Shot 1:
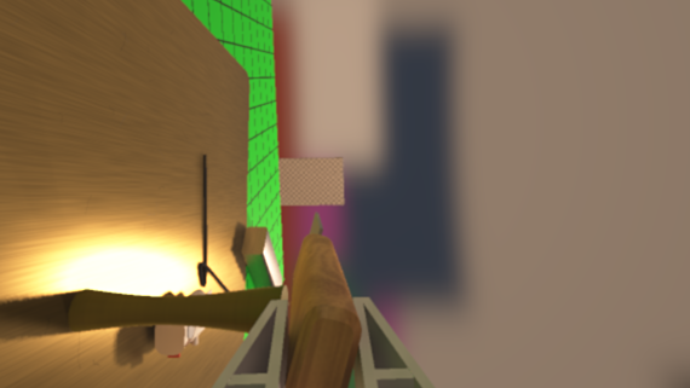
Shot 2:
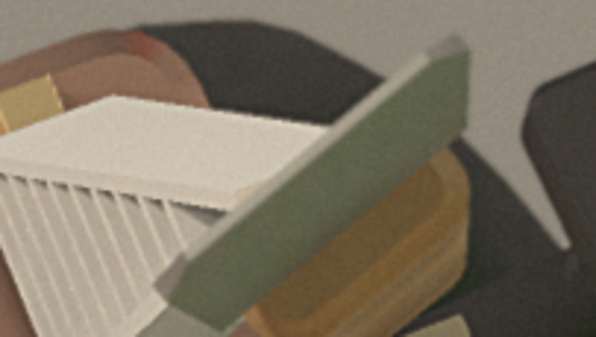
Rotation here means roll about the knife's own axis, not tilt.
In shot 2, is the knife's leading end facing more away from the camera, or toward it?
toward

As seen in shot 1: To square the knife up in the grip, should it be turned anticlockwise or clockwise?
anticlockwise

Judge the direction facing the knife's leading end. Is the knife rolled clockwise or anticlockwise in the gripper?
anticlockwise

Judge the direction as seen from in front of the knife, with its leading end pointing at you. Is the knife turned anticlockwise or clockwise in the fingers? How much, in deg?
16 deg anticlockwise

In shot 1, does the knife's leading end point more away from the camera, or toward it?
away

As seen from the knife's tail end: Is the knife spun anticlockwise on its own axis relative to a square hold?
no
